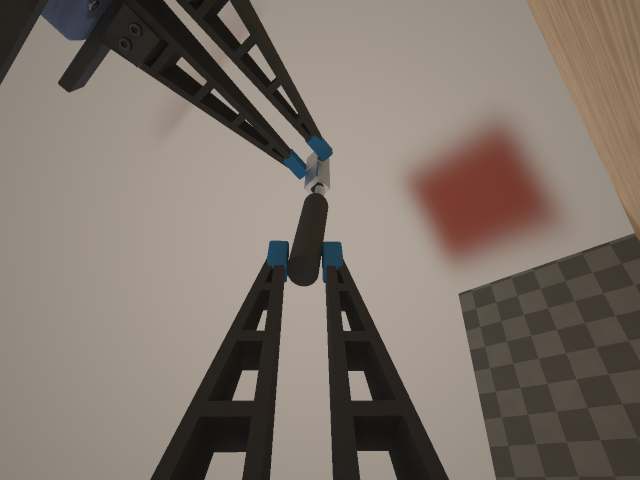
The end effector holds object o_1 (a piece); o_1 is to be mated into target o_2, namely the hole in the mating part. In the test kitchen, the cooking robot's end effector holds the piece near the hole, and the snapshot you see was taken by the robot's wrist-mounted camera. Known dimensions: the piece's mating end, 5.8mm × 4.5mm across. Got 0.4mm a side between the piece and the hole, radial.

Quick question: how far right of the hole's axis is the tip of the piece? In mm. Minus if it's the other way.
1.1
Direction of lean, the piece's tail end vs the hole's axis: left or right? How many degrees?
5 degrees left
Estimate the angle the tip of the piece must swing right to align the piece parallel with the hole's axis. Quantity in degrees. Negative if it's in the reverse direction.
-5
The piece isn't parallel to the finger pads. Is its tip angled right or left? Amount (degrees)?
7 degrees right
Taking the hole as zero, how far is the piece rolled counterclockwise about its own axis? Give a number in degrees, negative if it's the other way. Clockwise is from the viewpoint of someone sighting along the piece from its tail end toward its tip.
42
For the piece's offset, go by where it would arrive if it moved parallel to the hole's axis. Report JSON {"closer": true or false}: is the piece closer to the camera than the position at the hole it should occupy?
{"closer": true}
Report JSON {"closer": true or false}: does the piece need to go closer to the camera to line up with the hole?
{"closer": false}
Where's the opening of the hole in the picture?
[317, 188]
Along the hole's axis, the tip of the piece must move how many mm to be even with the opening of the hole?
3.2 mm
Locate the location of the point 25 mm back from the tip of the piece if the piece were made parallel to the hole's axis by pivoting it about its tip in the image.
[318, 217]
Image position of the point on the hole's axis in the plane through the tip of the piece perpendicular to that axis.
[317, 191]
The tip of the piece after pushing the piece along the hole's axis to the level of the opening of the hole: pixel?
[319, 186]
